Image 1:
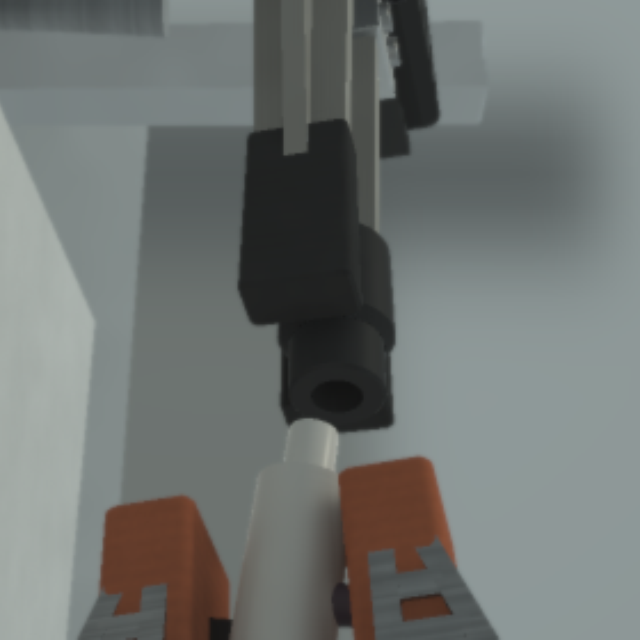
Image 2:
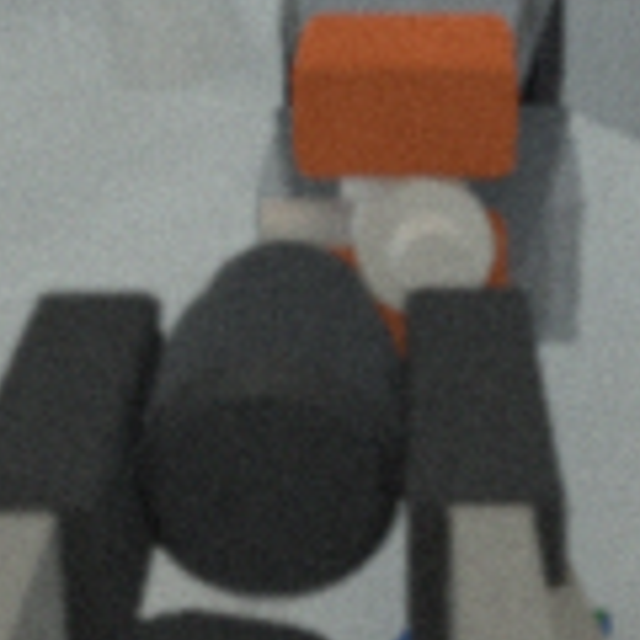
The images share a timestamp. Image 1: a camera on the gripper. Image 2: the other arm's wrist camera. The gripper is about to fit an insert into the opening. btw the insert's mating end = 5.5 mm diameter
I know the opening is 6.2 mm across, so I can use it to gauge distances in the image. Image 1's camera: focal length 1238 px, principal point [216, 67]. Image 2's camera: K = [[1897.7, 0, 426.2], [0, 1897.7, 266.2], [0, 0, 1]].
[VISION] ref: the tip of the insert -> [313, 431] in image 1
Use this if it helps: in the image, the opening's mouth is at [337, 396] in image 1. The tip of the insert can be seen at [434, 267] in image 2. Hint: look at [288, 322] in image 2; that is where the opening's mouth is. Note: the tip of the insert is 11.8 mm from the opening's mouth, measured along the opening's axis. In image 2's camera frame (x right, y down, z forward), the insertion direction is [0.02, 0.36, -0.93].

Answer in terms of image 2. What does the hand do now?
Swing the insert's back end 4 deg to the right and 9 deg nearer to the camera, pivoting on its leading end. Shift the insert 9.9 mm to the left. Then guide it straight in.

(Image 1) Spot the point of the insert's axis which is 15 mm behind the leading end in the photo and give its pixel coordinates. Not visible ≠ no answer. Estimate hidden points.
[294, 566]

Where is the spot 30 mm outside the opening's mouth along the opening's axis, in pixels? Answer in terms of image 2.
[306, 178]

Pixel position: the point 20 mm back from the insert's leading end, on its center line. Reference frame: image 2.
[410, 215]

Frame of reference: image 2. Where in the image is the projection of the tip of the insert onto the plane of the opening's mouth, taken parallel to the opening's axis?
[438, 331]

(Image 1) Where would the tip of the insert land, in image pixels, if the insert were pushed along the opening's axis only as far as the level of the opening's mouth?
[313, 345]
